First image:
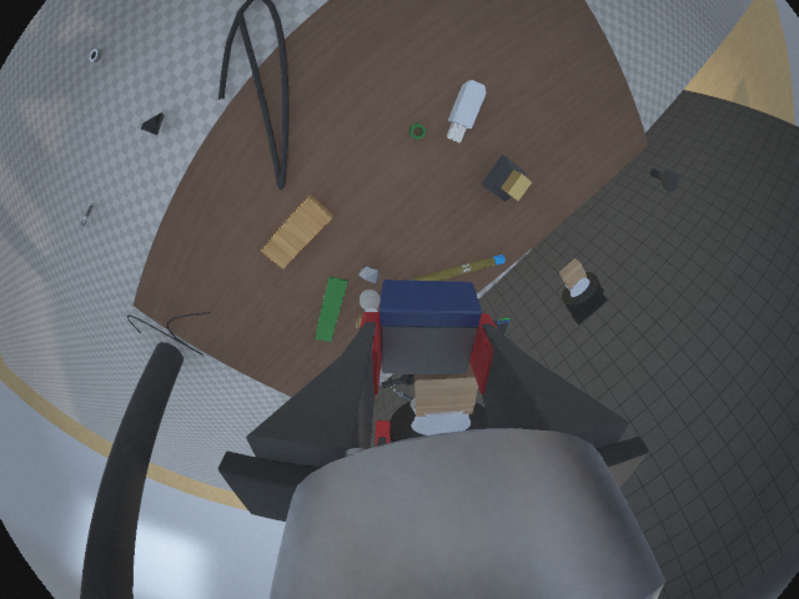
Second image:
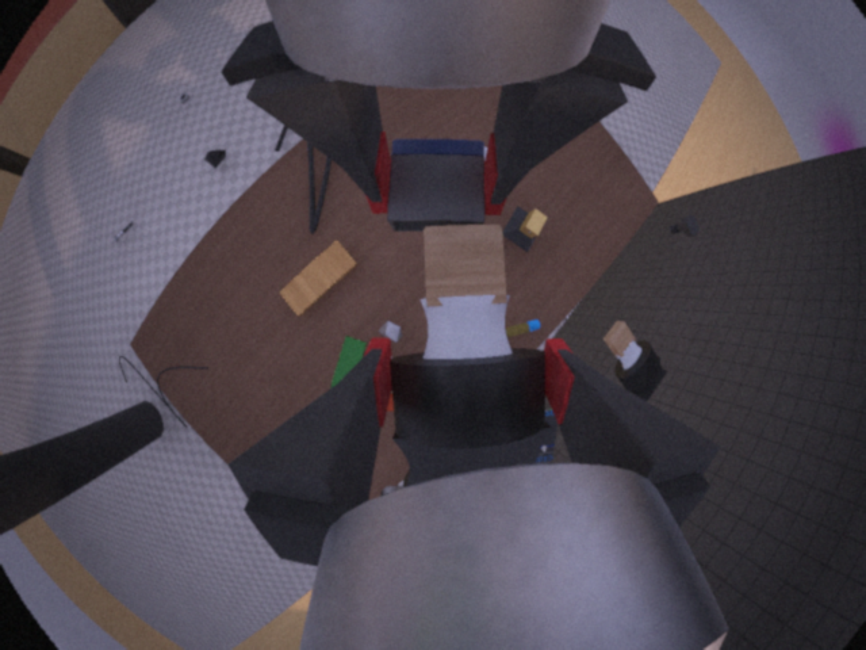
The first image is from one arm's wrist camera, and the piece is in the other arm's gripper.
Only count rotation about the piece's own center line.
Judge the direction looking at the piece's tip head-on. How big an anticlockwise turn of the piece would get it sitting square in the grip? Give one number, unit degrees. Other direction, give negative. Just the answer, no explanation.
0
